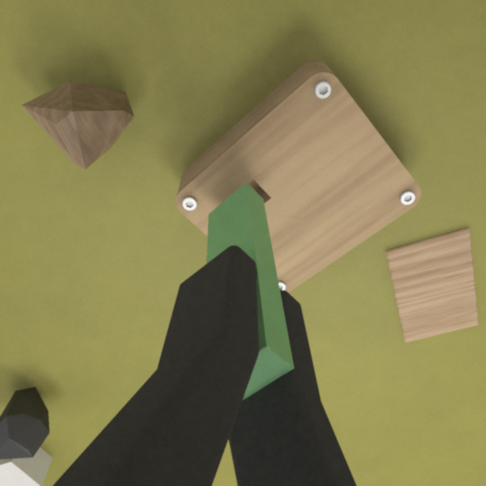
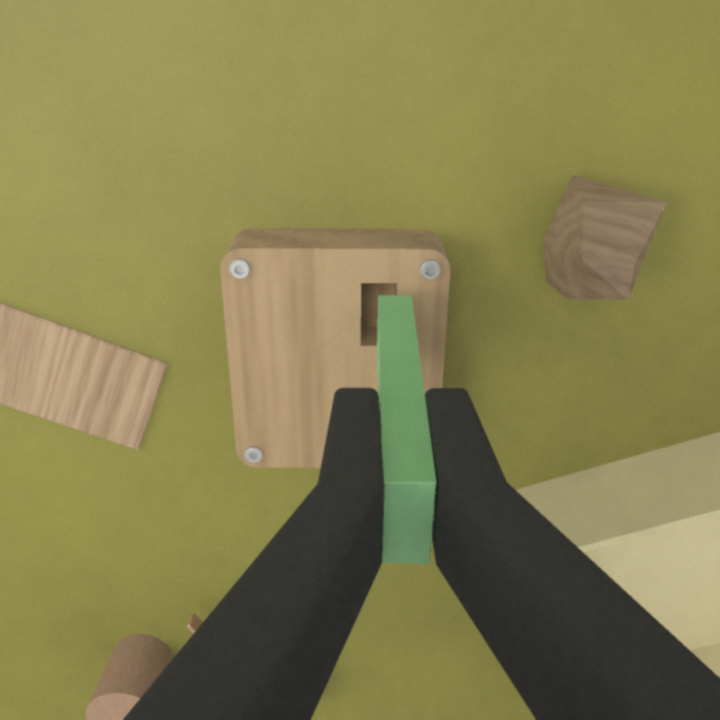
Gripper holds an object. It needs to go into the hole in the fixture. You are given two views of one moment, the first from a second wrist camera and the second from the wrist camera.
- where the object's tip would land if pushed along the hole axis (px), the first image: (235, 197)
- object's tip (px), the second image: (393, 326)
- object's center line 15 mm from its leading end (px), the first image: (237, 227)

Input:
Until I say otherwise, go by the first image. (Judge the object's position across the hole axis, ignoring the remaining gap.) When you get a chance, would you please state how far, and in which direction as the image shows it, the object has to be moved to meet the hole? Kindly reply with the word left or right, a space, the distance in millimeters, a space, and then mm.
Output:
right 2.6 mm

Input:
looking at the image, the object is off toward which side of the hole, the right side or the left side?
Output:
the left side
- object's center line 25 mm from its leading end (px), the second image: (396, 371)

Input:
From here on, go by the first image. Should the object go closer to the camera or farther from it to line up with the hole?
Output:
Farther

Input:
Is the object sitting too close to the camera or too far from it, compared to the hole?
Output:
Too close
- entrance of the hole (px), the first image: (242, 204)
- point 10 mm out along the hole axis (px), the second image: (379, 329)
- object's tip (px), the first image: (235, 206)
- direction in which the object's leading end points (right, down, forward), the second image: [0.02, -0.48, 0.88]
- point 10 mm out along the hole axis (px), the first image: (243, 217)
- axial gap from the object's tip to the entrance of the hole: 7.1 mm
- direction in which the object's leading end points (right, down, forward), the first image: [-0.04, -0.53, 0.85]

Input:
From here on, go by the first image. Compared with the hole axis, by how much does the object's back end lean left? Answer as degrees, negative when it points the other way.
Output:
-1.9

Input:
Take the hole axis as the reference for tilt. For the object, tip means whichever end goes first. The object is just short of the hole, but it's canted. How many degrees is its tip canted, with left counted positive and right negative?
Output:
+1.9°
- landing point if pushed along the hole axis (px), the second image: (392, 315)
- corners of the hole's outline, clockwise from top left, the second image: (361, 282), (397, 283), (395, 346), (360, 346)

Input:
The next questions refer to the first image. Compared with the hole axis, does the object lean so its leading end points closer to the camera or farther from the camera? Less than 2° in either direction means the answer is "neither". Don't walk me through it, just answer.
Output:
neither
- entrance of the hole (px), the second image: (378, 315)

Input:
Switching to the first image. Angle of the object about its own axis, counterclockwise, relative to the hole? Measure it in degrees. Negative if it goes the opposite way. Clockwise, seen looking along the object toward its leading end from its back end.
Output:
0.0
